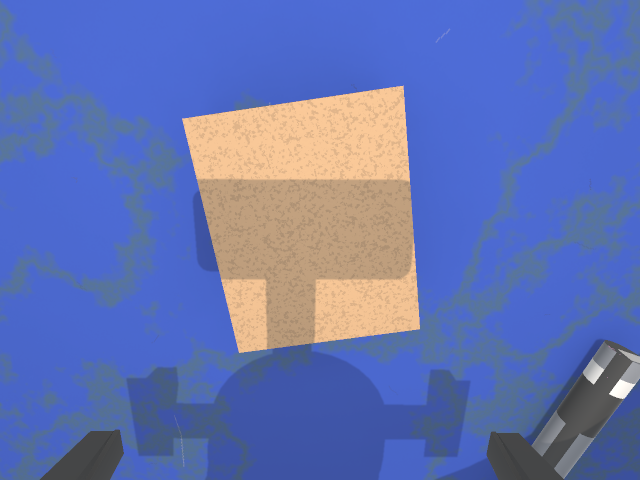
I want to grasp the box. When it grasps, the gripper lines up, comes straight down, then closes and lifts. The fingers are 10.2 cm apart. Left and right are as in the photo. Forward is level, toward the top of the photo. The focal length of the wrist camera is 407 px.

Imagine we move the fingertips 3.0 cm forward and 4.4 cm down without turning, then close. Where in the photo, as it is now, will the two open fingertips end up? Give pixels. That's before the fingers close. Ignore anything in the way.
[164, 275] and [451, 279]

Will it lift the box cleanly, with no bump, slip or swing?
Yes

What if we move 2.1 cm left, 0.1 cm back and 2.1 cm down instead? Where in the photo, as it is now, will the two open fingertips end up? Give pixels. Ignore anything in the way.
[87, 392] and [399, 395]

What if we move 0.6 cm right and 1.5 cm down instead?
[161, 403] and [487, 405]
